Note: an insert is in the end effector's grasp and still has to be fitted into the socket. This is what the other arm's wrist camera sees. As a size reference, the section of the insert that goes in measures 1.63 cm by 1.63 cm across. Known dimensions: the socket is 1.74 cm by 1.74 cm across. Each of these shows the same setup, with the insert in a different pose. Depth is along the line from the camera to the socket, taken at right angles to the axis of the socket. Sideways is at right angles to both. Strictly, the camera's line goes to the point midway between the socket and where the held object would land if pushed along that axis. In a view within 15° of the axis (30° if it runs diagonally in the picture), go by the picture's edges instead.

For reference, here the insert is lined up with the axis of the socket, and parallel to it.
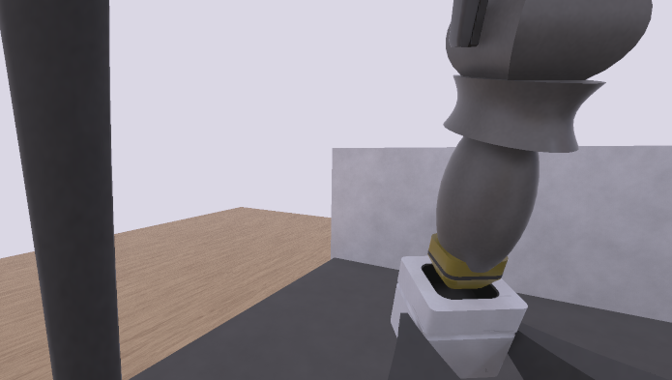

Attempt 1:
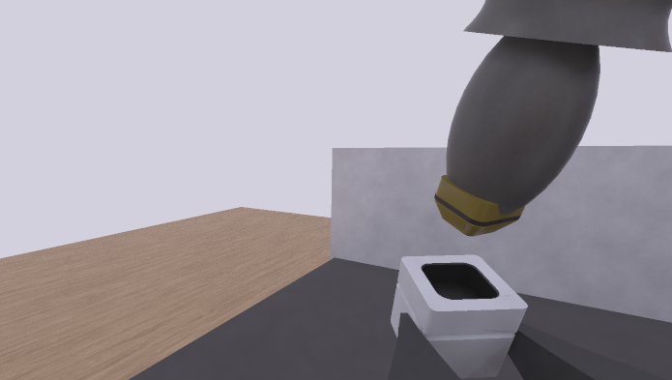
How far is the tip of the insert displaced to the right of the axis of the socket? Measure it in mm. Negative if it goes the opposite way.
-1.4
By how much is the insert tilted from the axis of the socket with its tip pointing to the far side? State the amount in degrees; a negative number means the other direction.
3
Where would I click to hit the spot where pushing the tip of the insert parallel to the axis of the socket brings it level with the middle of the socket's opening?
(451, 282)

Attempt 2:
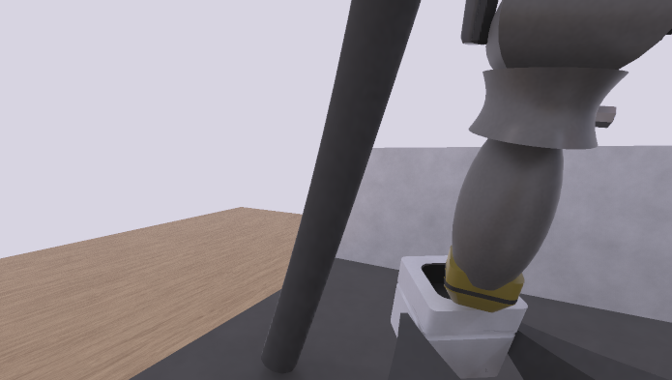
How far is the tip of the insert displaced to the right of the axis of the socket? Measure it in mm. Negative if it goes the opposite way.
4.9
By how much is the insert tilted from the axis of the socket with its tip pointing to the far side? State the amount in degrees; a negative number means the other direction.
-4
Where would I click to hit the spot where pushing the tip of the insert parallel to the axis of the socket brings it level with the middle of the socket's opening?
(470, 302)

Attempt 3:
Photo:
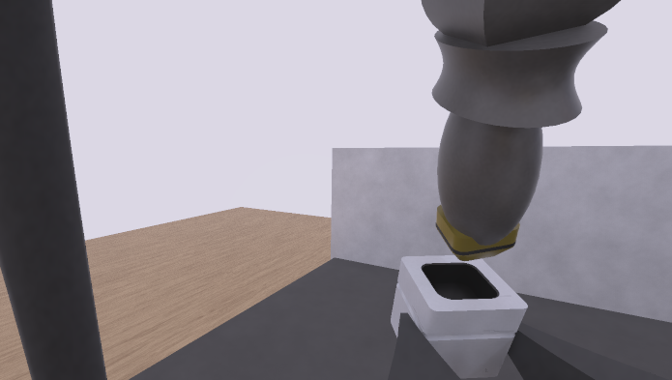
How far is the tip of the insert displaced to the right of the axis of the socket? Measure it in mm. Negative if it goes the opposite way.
0.8
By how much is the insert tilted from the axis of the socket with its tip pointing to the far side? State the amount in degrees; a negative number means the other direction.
14
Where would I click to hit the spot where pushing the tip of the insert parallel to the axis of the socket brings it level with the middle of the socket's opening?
(461, 277)

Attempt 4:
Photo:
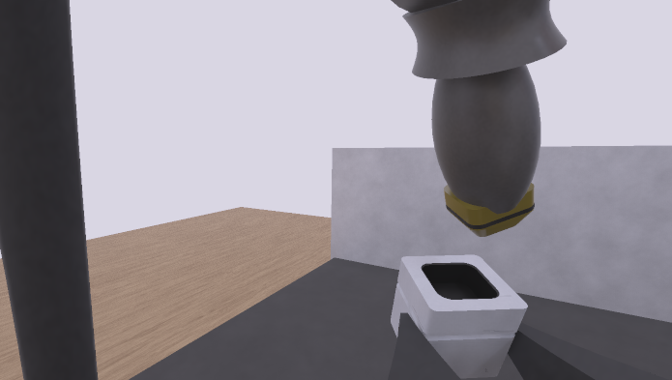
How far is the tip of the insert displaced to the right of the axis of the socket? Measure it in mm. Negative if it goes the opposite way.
3.1
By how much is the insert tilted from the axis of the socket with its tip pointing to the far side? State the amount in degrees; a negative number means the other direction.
14
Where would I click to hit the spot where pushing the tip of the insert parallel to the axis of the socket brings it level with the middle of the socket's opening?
(470, 279)

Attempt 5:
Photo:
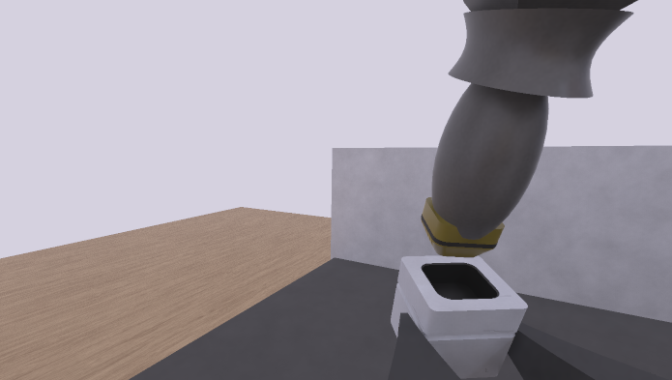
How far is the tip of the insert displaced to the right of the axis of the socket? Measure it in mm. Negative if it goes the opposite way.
-4.2
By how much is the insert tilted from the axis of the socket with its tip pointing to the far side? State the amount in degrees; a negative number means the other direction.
3
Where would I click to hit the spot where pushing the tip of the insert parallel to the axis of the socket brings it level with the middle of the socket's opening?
(441, 280)

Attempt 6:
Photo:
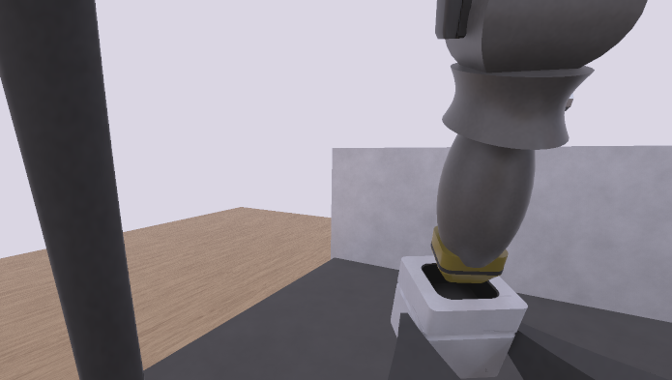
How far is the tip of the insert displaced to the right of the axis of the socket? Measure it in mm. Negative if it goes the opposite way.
0.1
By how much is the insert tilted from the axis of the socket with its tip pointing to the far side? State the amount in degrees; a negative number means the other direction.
5
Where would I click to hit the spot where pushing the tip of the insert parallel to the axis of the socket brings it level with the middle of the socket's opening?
(458, 279)

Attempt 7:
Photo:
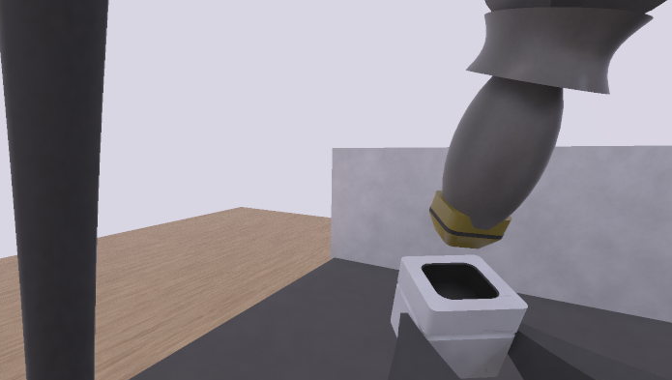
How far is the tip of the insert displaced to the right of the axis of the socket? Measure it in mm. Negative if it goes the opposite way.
-3.2
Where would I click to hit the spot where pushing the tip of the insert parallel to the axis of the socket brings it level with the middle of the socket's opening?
(448, 271)
